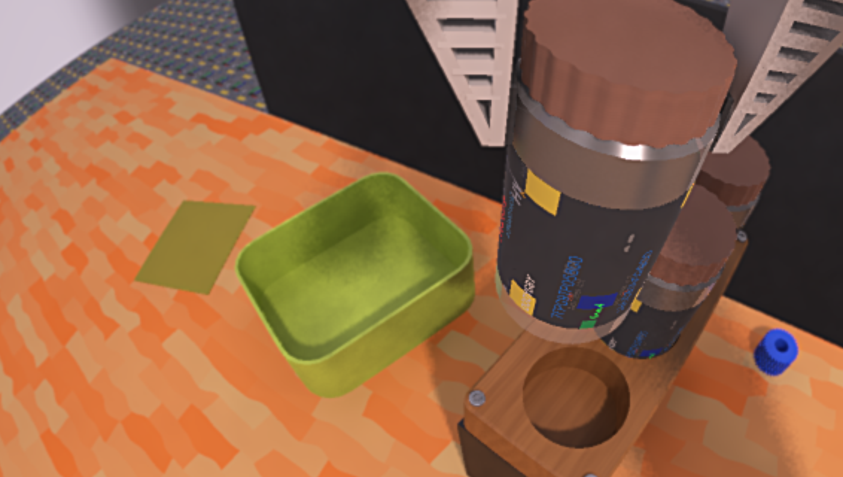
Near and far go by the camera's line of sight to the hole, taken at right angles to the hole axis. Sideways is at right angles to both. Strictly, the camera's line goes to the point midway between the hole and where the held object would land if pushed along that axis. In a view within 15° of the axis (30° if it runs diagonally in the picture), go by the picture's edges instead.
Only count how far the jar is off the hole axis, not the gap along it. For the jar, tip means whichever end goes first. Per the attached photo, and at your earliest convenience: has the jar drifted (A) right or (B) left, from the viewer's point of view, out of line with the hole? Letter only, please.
B
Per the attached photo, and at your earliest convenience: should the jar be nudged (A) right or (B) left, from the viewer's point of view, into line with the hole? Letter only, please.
A
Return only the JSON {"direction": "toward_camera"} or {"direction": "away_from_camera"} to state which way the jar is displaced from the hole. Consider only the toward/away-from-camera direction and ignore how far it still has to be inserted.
{"direction": "away_from_camera"}
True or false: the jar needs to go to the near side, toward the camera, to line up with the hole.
True
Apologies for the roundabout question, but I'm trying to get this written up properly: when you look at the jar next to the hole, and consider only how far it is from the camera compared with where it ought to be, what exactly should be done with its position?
Move it closer to the camera
